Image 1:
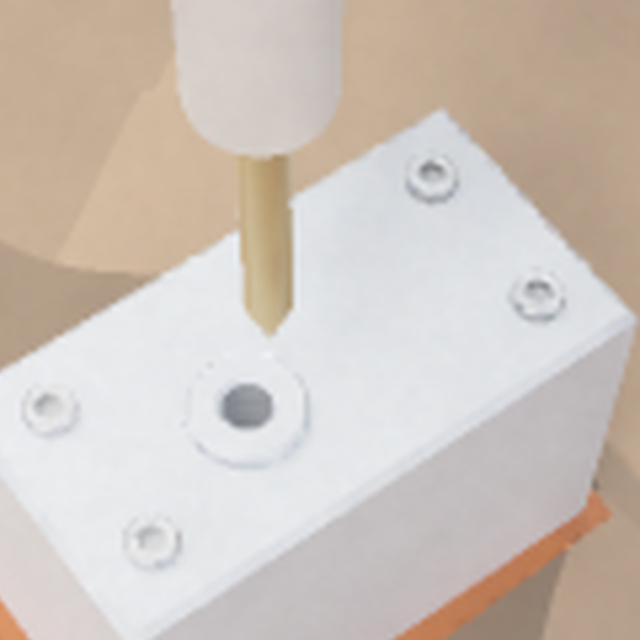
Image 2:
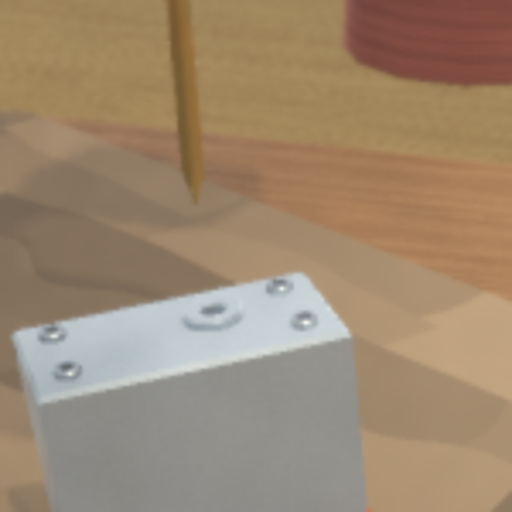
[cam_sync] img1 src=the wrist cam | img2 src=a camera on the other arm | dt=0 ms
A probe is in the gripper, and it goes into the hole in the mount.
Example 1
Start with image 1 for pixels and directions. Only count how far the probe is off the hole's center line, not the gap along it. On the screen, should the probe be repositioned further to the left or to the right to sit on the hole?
It should be repositioned further to the left.
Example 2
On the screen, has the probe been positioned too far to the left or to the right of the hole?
It has been positioned too far to the right.
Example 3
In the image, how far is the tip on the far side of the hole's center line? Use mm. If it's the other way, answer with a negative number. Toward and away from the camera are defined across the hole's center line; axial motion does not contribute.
-3
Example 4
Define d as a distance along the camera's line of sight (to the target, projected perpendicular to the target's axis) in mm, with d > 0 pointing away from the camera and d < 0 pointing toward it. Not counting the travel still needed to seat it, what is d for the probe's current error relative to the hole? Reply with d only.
-3
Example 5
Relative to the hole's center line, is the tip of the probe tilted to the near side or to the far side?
Far side
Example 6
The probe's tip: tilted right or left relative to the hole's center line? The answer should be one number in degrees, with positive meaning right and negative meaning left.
1
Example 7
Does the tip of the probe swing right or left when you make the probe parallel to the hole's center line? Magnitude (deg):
Left, 1°
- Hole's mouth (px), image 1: (247, 403)
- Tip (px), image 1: (269, 334)
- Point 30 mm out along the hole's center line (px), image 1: (246, 167)
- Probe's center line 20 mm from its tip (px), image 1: (264, 184)
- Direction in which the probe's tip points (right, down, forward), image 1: [0.00, 0.40, 0.92]
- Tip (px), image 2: (196, 204)
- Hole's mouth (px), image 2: (212, 308)
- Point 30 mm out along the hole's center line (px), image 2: (183, 103)
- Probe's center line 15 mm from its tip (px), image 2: (186, 96)
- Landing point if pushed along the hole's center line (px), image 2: (209, 299)
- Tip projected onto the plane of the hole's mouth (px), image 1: (268, 438)
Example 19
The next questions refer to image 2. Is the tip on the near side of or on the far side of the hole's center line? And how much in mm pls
Far side, 3 mm
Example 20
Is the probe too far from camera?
Yes
